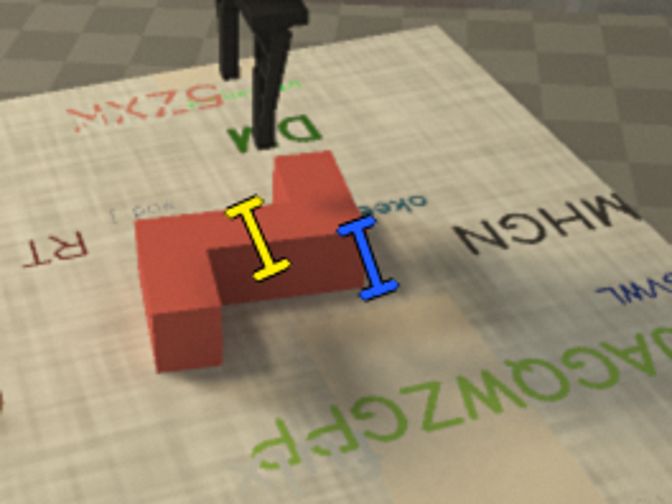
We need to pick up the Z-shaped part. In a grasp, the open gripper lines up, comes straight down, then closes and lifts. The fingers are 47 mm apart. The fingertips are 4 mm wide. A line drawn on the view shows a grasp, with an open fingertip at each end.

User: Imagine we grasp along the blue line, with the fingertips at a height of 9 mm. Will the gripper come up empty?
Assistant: Yes.
